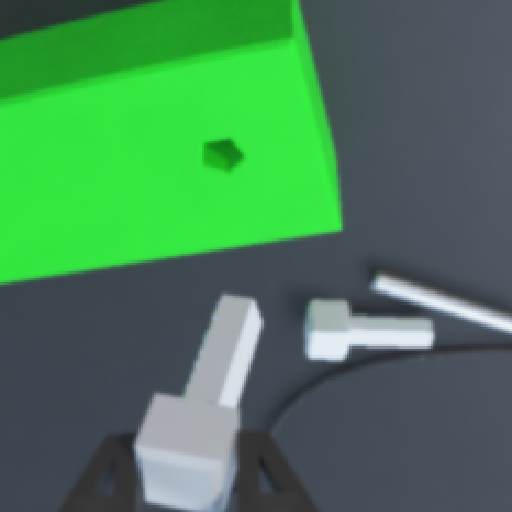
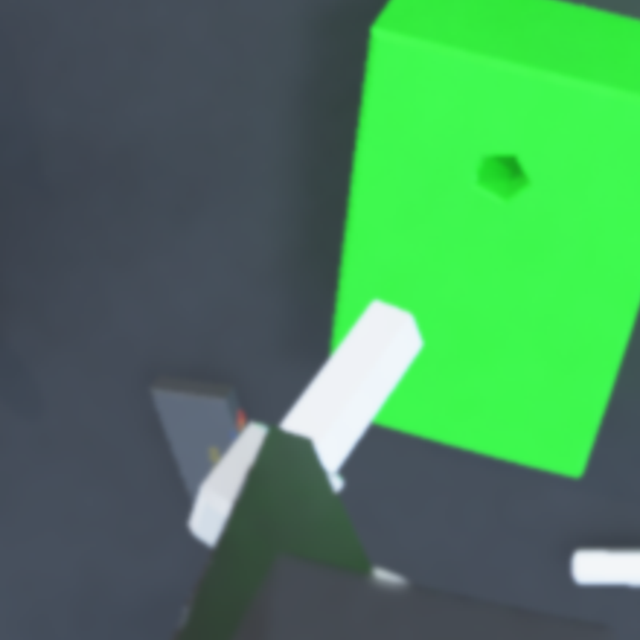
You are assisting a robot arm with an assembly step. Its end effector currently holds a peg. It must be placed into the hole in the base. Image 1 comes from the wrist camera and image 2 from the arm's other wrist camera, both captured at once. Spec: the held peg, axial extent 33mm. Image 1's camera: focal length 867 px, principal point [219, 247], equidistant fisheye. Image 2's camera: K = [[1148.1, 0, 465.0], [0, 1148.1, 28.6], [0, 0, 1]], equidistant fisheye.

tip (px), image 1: [238, 311]
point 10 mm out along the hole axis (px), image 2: [486, 216]
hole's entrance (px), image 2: [500, 177]

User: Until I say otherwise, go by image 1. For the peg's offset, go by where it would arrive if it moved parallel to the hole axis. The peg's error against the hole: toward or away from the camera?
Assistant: Toward

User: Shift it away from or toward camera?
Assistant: Away

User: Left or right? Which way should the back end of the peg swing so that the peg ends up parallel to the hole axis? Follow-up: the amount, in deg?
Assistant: 12 degrees right

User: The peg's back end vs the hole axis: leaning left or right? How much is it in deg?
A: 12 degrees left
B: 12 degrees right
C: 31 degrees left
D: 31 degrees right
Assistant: A

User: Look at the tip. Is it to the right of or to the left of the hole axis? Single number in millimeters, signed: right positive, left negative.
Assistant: 4

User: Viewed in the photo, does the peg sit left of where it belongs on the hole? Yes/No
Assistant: No
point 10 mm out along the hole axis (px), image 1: [219, 193]
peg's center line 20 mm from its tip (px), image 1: [203, 411]
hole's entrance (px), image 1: [221, 156]
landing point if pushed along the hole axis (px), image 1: [244, 130]
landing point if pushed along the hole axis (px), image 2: [474, 136]

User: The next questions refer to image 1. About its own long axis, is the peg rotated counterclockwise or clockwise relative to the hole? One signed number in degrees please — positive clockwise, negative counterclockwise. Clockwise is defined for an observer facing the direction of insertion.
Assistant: 13

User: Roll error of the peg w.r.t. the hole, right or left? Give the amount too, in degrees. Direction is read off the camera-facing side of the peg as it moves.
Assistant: 13 degrees right
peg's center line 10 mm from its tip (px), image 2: [349, 386]
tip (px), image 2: [393, 324]

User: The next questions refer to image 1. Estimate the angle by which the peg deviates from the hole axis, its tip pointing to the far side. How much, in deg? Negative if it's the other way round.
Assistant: 9

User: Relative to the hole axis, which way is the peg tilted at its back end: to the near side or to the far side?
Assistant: near side
